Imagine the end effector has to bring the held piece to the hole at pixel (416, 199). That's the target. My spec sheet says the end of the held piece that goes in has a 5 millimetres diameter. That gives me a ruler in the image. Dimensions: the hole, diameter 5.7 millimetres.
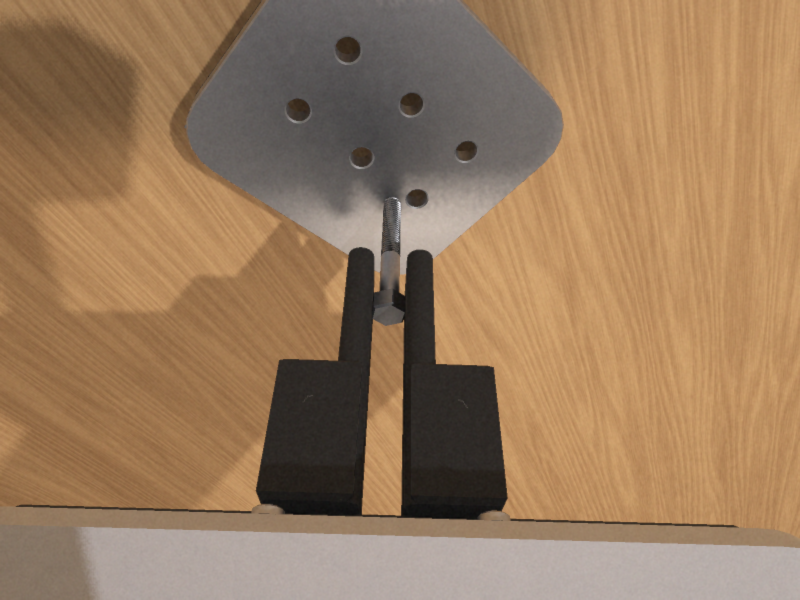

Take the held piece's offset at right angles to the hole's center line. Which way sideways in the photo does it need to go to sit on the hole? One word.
right
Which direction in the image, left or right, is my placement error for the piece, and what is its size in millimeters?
Left, 6.9 mm
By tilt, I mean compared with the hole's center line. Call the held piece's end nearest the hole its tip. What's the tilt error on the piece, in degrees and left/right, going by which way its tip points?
7° right
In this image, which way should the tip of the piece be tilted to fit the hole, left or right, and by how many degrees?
Left, 7 degrees
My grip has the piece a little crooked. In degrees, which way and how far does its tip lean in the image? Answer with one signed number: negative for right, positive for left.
-7°
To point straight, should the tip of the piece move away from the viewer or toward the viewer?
away
